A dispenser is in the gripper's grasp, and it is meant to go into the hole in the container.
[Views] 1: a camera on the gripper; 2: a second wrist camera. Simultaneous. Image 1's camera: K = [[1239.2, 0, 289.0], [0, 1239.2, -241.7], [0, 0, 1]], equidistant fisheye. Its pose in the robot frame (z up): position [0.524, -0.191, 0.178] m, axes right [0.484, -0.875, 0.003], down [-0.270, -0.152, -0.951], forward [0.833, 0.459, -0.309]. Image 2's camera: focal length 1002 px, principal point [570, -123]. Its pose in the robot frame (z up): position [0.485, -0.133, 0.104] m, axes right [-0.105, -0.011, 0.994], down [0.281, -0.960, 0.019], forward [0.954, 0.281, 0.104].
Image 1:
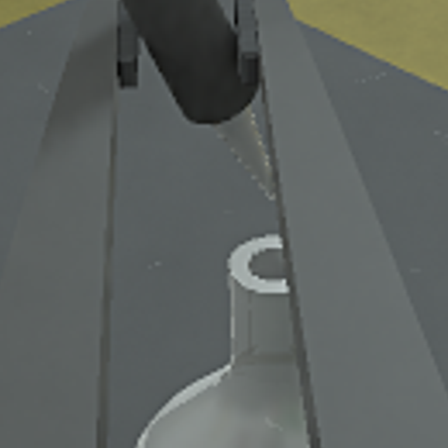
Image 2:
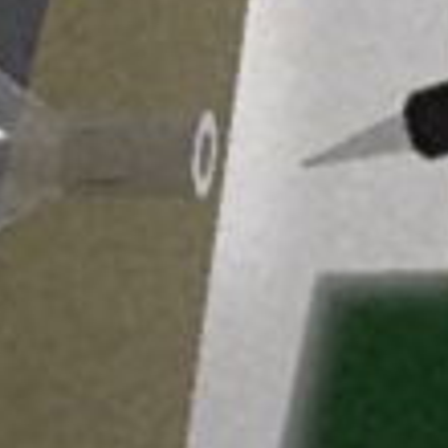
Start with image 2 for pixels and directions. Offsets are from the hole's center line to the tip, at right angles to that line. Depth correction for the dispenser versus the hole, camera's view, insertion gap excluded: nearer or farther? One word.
farther

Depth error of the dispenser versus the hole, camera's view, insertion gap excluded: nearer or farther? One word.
nearer

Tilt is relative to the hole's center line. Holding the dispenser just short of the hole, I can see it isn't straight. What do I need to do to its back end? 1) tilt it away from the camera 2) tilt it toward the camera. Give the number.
1

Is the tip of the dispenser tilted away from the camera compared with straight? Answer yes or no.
yes
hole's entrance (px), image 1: [273, 264]
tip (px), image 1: [274, 197]
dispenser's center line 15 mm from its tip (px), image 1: [226, 107]
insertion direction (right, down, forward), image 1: [0.00, 0.95, 0.31]
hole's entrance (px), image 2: [205, 154]
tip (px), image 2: [303, 164]
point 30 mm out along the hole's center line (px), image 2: [427, 152]
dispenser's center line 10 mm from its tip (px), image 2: [373, 142]
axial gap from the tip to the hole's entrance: 13.6 mm
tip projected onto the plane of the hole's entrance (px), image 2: [199, 166]
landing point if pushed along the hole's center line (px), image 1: [275, 279]

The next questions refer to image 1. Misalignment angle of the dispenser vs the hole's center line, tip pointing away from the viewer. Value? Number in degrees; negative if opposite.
3.9

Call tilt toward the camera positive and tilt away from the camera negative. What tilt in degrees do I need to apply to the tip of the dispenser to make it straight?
+3.9°
